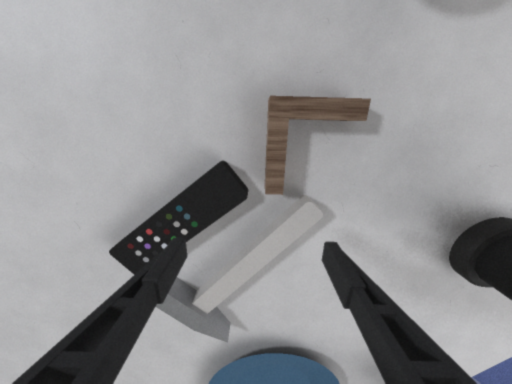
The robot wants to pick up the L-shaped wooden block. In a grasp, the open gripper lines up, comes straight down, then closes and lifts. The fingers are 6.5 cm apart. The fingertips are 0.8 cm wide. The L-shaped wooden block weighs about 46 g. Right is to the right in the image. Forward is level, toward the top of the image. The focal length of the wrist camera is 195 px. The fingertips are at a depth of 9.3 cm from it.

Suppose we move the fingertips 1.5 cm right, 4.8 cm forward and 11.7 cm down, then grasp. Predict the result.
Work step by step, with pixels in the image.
Open fingertips: [238, 131] and [306, 133]
Their height above the table: 1.6 cm
Way in: clear.
The fingers overlap it by 1.1 cm from their tips.
Width at the pads: 1.7 cm
Once gripped, the pads press on it head-on.
Weight: about 46 g
Center of mass: [296, 131], 1.9 cm horizontally from the middle of where it's gripped
The pads can hold that.
Answer: It's held firmly, and lifts cleanly.

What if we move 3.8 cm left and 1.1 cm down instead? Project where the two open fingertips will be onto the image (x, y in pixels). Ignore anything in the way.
[122, 234] and [244, 238]

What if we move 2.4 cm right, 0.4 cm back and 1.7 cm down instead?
[240, 236] and [354, 239]
